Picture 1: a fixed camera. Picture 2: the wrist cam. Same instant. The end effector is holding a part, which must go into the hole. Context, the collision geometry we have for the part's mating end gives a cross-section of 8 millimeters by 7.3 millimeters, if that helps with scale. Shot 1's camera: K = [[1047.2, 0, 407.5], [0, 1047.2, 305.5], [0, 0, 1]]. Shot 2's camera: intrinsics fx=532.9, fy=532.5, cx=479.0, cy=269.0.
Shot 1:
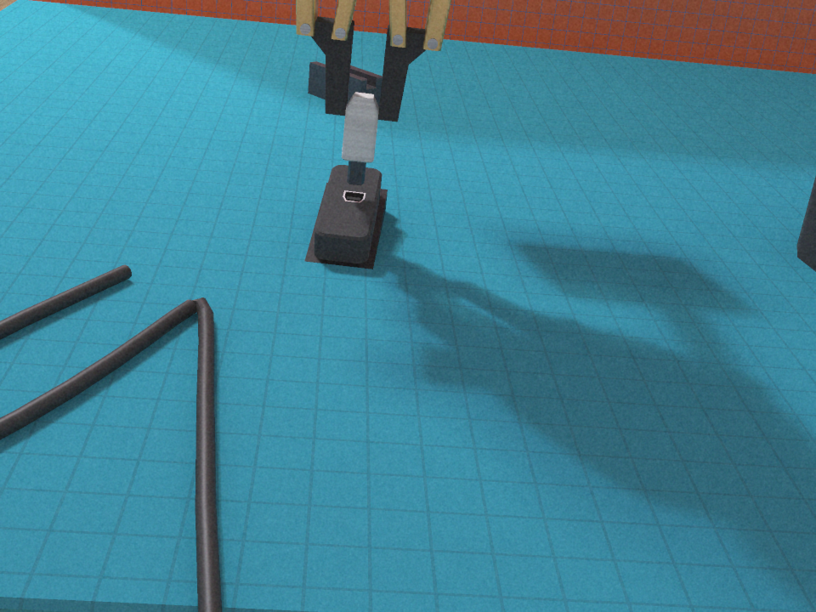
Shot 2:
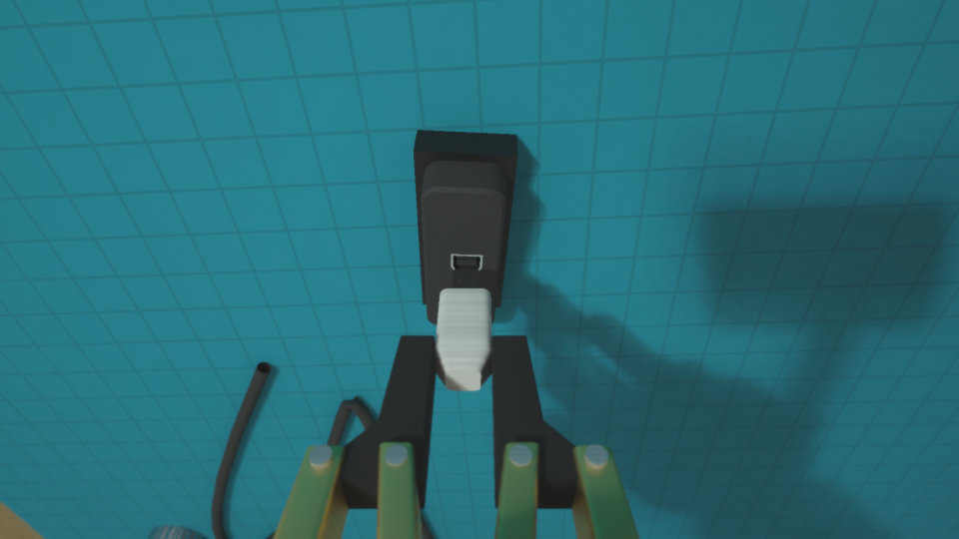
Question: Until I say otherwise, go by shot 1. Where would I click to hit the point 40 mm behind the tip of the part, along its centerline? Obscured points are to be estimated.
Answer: [363, 97]

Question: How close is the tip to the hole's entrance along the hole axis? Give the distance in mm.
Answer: 7.0 mm

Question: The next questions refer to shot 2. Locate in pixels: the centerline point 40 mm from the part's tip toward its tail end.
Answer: [463, 377]

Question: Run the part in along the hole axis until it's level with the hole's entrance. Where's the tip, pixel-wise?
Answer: [467, 261]

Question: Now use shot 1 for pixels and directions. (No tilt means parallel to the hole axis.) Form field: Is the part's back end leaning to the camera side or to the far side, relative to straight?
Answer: The back end leans 10° to the far side.

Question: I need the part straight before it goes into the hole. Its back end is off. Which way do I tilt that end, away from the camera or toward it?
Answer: Toward the camera.

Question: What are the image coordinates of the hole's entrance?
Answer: [353, 196]

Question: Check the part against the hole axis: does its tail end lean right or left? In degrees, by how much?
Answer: Right, 1°

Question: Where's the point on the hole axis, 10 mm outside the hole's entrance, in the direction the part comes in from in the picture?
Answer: [355, 178]

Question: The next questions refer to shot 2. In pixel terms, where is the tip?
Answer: [466, 278]

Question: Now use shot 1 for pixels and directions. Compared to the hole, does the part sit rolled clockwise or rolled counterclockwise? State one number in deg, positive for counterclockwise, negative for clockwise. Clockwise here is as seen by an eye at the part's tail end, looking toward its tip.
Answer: 2

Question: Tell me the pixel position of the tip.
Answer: [355, 182]

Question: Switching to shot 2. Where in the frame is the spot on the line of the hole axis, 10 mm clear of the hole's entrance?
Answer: [465, 288]

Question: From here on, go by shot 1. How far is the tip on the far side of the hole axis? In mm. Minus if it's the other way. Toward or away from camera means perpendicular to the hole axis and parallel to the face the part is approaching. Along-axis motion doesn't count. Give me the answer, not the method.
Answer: 1.3

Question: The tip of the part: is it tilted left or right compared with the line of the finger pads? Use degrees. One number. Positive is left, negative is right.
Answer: 0

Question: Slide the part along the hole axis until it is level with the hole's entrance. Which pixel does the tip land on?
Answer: [354, 195]

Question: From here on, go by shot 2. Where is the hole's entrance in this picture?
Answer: [466, 264]
